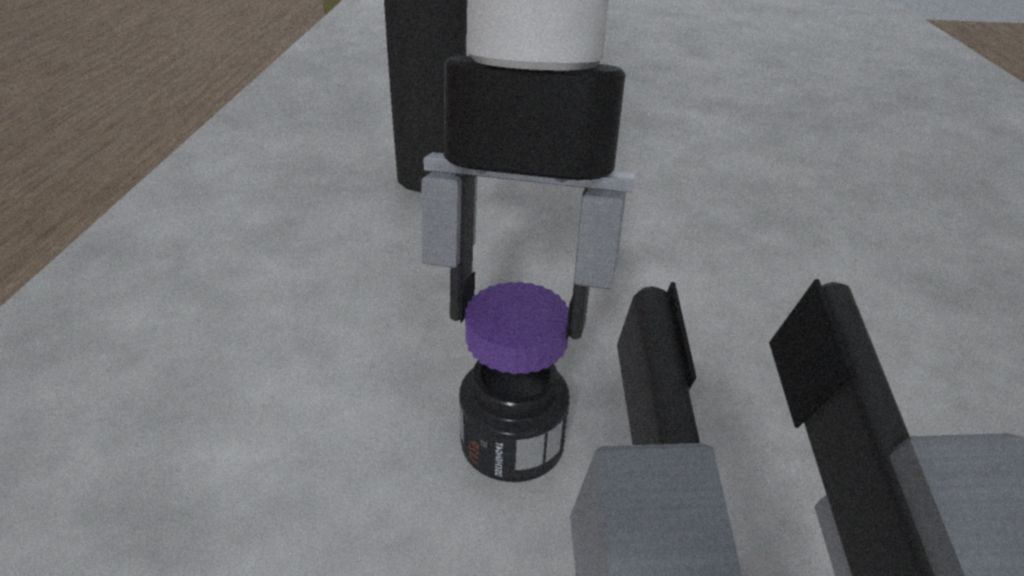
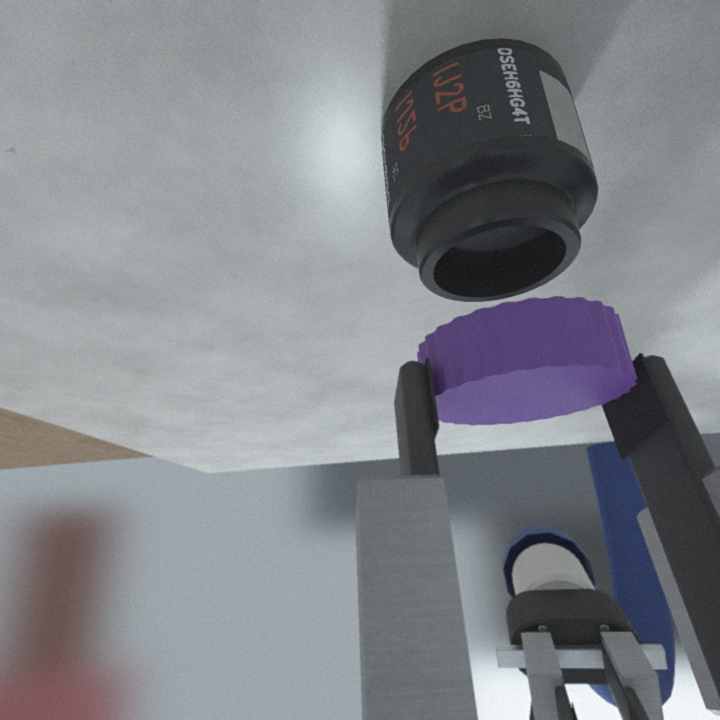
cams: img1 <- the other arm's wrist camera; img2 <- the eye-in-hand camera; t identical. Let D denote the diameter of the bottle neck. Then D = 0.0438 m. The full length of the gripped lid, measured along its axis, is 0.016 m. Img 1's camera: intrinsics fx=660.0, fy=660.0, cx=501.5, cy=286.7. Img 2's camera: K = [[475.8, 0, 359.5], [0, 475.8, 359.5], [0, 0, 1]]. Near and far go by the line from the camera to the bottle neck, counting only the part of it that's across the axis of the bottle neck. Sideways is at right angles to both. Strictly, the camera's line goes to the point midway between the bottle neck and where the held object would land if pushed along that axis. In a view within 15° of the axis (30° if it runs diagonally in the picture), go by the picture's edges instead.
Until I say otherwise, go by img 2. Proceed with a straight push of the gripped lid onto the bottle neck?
Yes. It's lined up and straight, so guide it straight on.
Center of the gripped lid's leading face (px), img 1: (516, 337)
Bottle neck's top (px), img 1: (515, 372)
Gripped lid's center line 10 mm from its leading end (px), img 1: (517, 322)
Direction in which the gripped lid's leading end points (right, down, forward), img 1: [-0.02, 0.80, 0.60]
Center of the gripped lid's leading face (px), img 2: (513, 343)
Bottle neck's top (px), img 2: (497, 266)
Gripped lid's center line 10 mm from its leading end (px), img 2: (519, 379)
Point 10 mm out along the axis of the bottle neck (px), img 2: (503, 297)
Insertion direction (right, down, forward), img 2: [-0.06, -0.93, 0.36]
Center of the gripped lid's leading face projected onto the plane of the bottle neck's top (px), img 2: (498, 265)
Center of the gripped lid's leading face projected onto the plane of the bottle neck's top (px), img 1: (515, 372)
